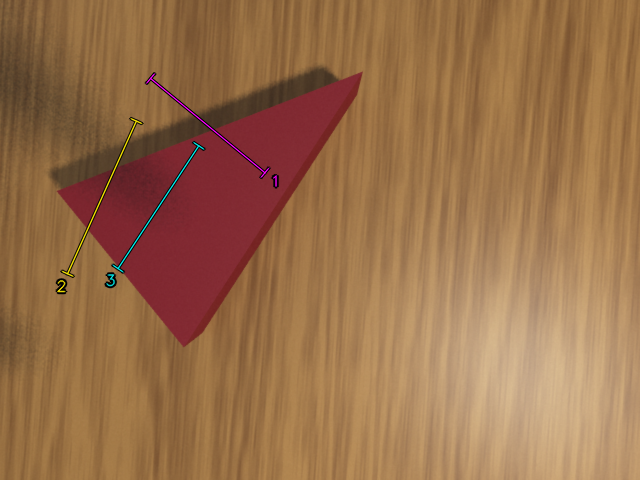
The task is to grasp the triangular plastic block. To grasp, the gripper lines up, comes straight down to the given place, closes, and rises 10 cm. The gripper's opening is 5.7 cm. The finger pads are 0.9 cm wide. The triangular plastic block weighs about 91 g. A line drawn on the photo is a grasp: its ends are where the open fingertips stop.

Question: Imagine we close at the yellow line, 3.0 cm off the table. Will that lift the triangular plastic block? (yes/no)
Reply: no

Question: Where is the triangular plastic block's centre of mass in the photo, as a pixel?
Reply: (209, 206)
